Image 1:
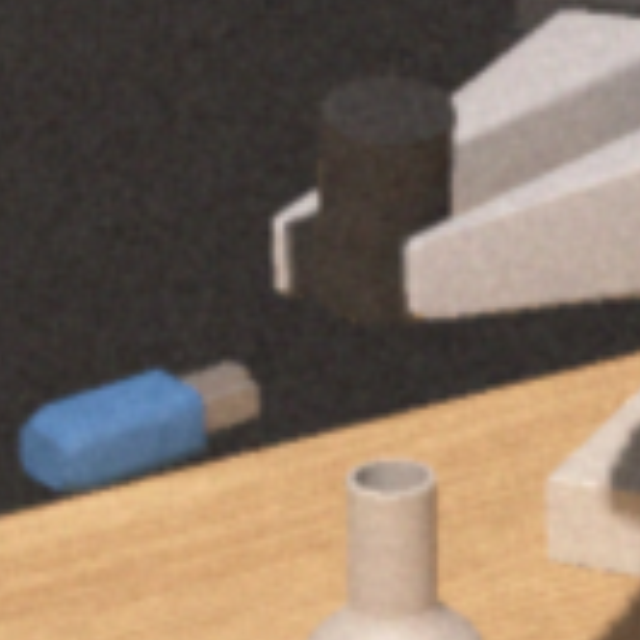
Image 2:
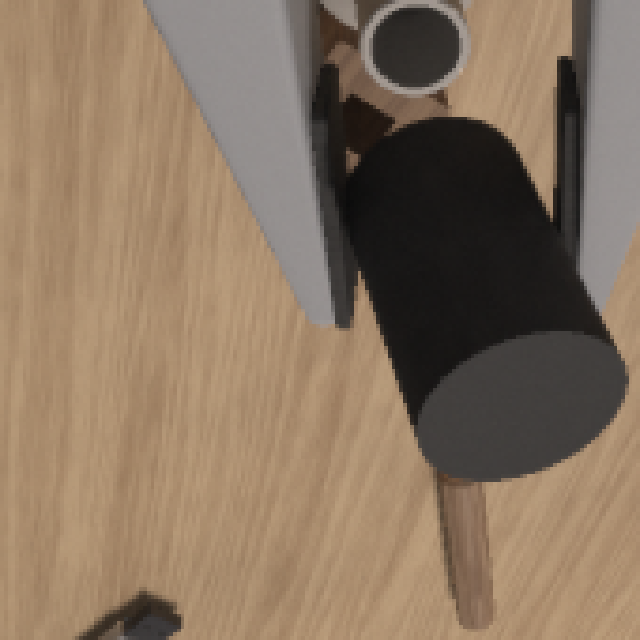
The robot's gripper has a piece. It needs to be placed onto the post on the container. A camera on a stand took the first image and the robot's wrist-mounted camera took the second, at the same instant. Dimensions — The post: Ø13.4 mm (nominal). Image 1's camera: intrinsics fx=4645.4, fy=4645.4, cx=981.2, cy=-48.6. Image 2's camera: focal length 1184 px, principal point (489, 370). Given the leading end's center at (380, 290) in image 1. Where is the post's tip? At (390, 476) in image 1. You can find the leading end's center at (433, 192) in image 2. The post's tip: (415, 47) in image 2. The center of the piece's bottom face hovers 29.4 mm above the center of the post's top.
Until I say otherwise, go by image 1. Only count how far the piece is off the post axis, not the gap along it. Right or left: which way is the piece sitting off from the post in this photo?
left
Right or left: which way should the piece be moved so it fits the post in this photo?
right
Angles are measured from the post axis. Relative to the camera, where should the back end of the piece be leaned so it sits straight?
Away from the camera
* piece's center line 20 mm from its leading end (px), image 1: (385, 172)
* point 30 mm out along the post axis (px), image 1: (387, 287)
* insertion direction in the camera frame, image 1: [-0.02, 0.95, 0.31]
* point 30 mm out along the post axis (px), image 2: (442, 191)
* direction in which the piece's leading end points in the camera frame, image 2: [-0.29, -0.72, 0.63]
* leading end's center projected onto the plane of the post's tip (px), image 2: (408, 52)
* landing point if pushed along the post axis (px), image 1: (383, 476)
